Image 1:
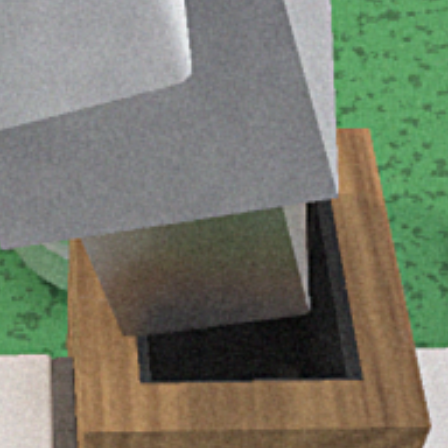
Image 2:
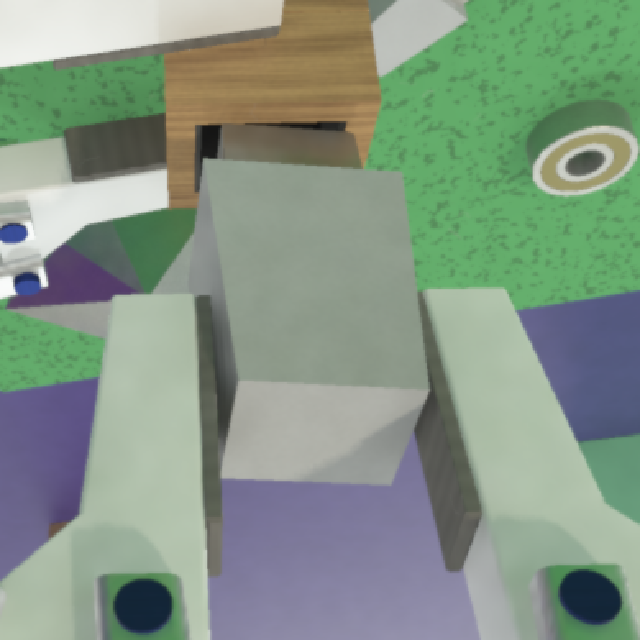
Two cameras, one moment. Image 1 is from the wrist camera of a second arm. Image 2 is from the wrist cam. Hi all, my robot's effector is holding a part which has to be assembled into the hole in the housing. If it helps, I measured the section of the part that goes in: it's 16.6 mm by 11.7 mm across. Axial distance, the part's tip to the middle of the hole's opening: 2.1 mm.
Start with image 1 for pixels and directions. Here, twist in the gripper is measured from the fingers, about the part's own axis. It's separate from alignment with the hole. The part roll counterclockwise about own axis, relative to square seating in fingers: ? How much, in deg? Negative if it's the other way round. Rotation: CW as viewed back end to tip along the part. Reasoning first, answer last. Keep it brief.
Across its tip, its midline runs from (136, 242) to (303, 217)
Square in the fingers, that would run from (136, 249) to (303, 210)
So it's rolled about 6° clockwise
Answer: -6
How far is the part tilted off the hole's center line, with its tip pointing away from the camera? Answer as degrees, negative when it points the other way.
4
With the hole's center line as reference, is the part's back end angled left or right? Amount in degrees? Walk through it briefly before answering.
Tip at (218, 230)
10 mm back along its center line: (184, 119)
If it were straight, that would be at (235, 112)
The difference has a component of 49.8 px left
At about 16.84 px/mm, that's 49.8 / 16.84 = 3.0 mm
Its back end leans asin(3.0 / 10) = 17° that way, so its tip points right
Answer: Left, 17 deg
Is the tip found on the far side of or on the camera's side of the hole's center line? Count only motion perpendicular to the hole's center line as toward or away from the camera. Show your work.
Image 1: tip at (218, 230), hole at (237, 268)
Image 2: tip at (280, 164), hole at (267, 158)
Let g be the gap along the axis, d the offset away from image 1's camera, and s the offset to the right in image 1
s ≈ -1.6 mm
In image 1 it looks 2.2 mm out along the axis: 0.68 g + 0.74 d + 0.01 s = 2.2
In image 2 it looks 1.6 mm across the axis (right is positive): 0.95 d - 0.32 s = 1.6
Solving: g = 2.0 mm, d = 1.1 mm
Answer: Far side
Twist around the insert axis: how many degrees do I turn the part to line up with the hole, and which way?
6°, counterclockwise
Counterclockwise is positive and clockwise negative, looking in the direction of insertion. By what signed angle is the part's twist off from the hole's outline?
-6°
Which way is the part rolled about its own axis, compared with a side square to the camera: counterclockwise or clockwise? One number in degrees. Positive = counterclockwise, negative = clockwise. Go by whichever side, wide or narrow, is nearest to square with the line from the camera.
-14
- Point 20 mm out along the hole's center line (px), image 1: (279, 18)
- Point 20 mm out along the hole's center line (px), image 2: (277, 290)
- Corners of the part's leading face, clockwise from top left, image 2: (224, 122), (349, 131), (331, 204), (214, 196)
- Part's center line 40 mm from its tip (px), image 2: (313, 394)
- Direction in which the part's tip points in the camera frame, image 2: [-0.02, -0.74, 0.68]
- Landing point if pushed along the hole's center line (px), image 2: (279, 151)
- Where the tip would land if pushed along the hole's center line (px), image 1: (215, 252)
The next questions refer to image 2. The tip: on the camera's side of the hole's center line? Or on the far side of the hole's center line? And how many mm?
Camera's side, 1.1 mm
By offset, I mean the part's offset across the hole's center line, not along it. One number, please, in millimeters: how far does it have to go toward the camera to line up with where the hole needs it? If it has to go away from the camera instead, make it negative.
-1.1 mm
